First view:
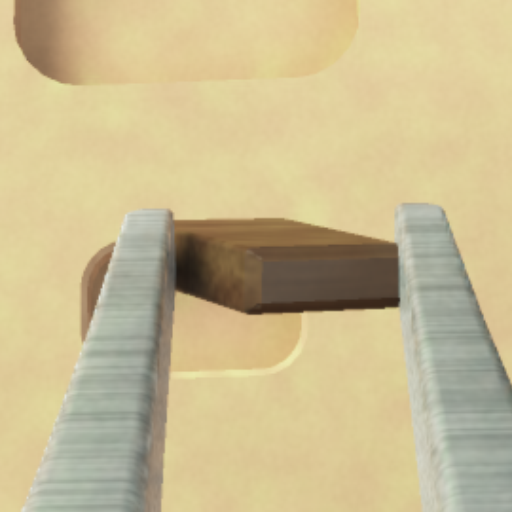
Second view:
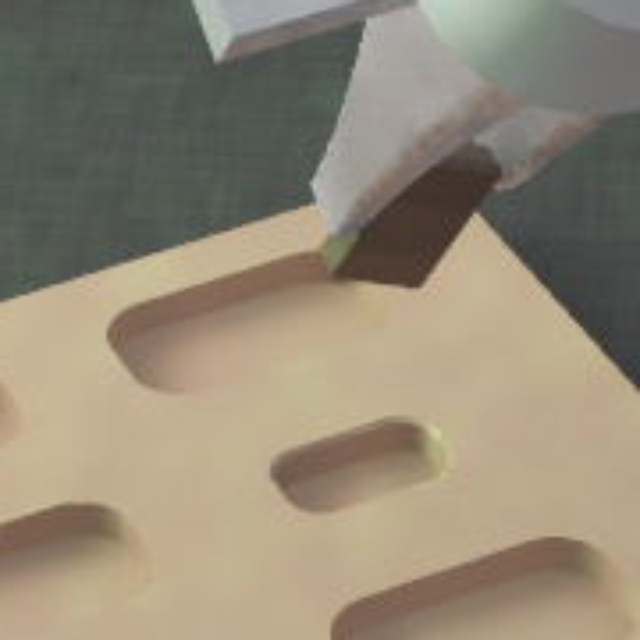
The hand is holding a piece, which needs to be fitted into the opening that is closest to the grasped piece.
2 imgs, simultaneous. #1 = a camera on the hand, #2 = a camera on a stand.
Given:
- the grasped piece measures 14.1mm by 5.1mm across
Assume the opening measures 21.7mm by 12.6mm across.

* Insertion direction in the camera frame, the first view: [0.02, 0.30, 0.95]
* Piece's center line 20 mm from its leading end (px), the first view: (322, 277)
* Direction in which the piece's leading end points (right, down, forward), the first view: [-0.46, 0.07, 0.89]
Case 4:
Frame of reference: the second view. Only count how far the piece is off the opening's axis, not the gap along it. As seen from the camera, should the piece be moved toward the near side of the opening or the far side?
near
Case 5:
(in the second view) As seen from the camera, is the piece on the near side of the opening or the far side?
far
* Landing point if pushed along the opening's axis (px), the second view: (371, 443)
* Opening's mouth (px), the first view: (193, 306)
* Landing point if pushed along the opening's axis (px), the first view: (221, 274)
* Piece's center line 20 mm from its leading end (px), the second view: (448, 157)
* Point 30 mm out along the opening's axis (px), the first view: (176, 281)
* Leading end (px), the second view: (365, 274)
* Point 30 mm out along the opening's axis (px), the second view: (355, 274)
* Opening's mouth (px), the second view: (361, 463)
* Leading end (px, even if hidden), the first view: (210, 247)
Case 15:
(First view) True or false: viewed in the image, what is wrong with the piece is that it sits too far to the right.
True
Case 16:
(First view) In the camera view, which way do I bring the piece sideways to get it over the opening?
To the left
